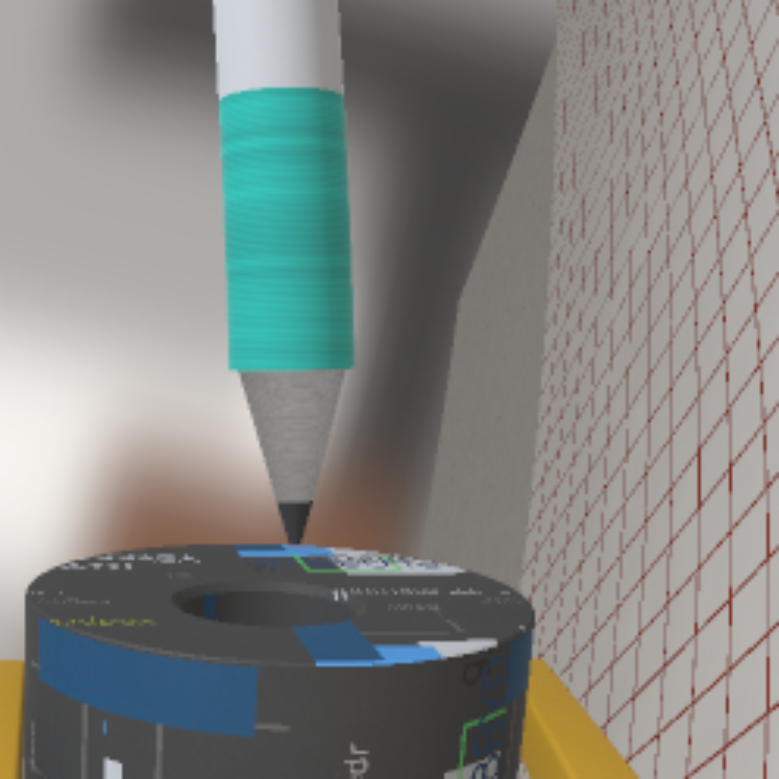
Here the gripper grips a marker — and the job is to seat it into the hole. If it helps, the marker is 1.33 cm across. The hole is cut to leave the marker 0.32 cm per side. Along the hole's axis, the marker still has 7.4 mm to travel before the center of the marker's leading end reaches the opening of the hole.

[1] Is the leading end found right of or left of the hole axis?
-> Right
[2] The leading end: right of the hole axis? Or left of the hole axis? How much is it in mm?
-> Right, 2.6 mm
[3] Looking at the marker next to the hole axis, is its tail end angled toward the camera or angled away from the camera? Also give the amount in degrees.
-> Away, 1°
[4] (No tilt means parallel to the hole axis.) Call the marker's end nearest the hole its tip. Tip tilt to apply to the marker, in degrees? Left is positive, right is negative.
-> +3°
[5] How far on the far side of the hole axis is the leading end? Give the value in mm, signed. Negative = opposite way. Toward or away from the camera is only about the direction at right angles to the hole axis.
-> -3.7
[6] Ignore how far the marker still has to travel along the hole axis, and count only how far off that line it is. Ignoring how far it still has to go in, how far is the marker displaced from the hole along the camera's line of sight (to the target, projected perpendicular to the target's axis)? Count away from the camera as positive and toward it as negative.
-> -3.7 mm
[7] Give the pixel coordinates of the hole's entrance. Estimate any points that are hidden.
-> [268, 602]
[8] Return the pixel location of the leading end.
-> [295, 543]
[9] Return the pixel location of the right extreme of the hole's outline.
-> [357, 605]
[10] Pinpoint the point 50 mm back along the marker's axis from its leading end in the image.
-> [279, 71]
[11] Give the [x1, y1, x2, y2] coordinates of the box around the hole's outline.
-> [179, 582, 357, 624]
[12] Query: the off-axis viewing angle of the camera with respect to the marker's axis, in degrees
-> 81°
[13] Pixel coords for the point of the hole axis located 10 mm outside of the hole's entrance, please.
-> [272, 512]
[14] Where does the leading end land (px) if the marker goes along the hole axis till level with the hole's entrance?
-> [291, 611]
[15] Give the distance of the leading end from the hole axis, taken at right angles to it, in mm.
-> 4.5 mm
